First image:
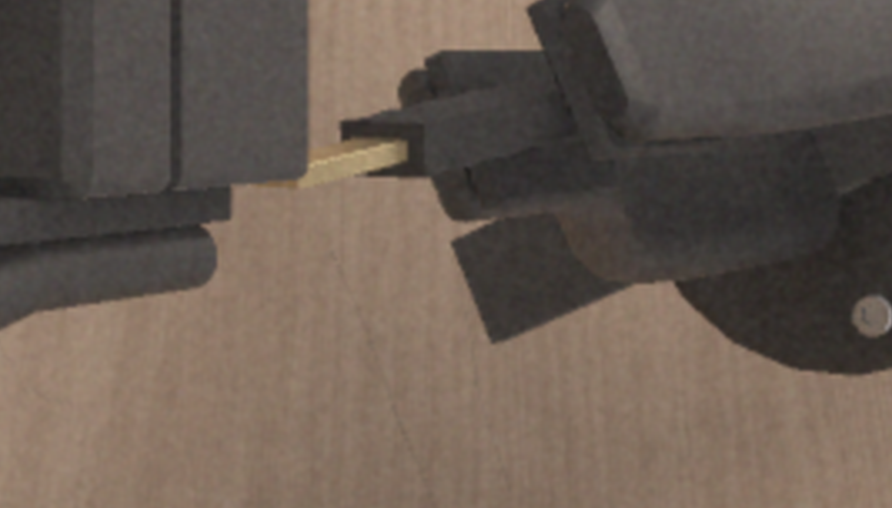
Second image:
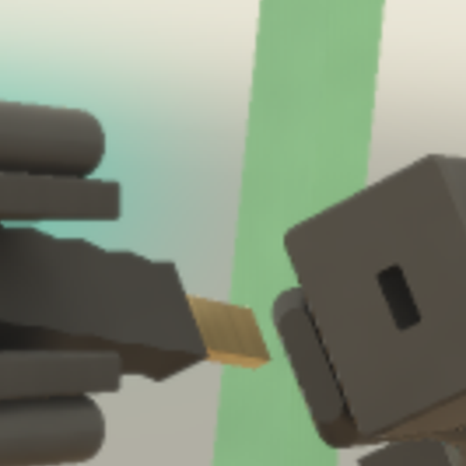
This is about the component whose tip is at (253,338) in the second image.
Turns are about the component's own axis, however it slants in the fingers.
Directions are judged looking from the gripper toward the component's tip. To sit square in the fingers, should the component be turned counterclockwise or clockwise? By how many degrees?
Clockwise, 25°
